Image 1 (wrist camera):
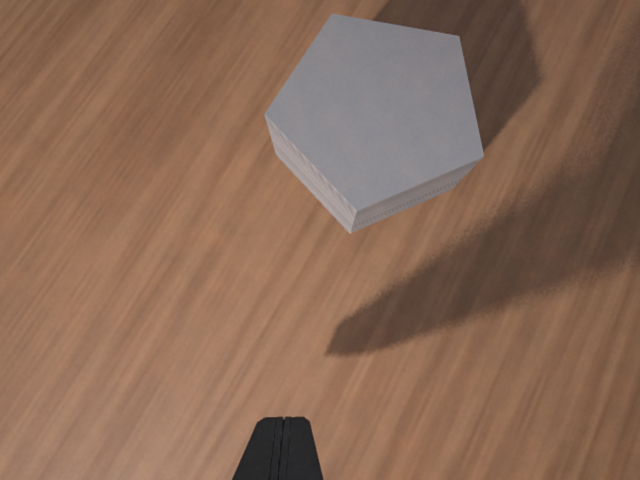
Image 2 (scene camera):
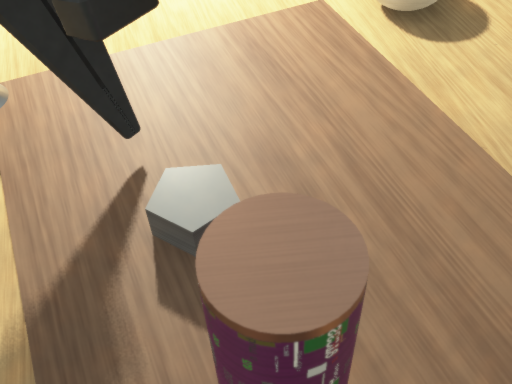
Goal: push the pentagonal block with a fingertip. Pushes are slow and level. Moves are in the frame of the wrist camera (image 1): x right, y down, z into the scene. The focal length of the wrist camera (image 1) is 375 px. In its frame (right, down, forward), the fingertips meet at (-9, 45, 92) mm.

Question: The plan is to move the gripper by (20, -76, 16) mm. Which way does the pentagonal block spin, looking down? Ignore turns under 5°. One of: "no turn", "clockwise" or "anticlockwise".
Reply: no turn

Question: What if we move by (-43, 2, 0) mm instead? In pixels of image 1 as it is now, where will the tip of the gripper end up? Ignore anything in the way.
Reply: (107, 429)

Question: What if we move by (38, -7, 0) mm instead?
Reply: (439, 394)
